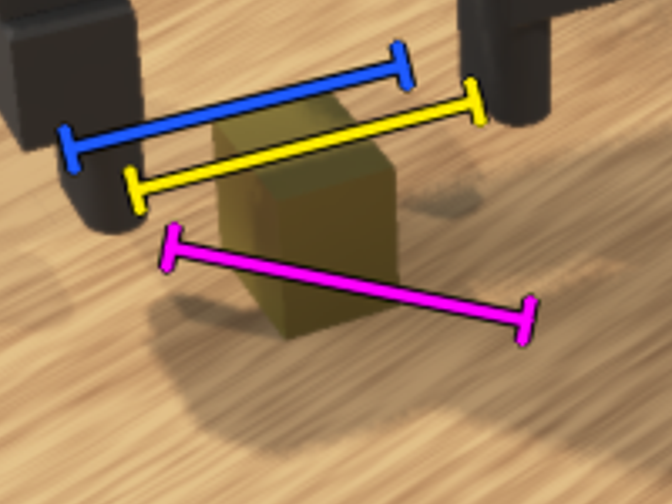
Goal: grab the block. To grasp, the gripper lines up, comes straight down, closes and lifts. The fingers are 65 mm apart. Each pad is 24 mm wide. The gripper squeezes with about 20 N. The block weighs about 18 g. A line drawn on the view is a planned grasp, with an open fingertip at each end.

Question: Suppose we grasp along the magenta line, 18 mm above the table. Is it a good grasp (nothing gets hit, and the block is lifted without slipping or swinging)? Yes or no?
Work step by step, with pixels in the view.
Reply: Open fingertips: (170, 247) and (526, 320)
Way in: clear.
The fingers overlap it by 12 mm from their tips.
They only catch its edge, so the first finger pushes it aside.
Answer: No
